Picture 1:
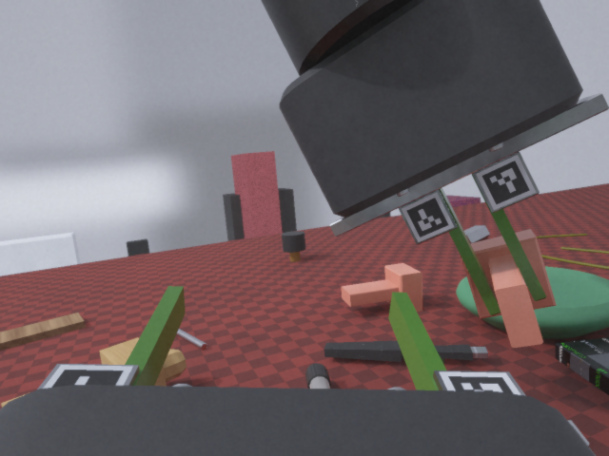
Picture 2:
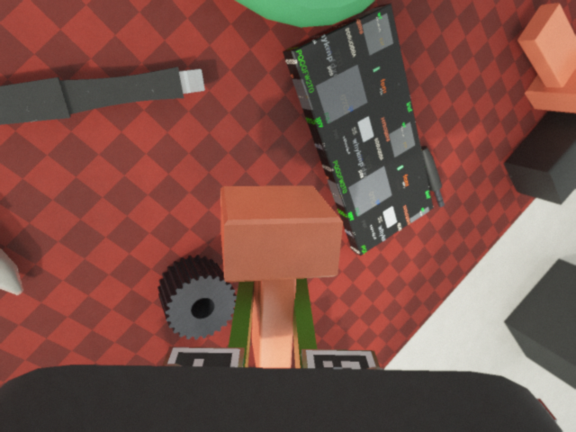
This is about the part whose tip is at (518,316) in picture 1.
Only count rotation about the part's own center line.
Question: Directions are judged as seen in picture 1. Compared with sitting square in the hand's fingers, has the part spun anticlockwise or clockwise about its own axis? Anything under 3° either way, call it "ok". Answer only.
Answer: clockwise
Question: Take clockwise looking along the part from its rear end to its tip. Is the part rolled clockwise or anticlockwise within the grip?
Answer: anticlockwise
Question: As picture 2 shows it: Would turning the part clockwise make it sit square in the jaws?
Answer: yes
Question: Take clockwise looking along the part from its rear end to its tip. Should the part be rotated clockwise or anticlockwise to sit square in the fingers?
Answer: clockwise
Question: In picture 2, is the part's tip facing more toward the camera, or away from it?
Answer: away
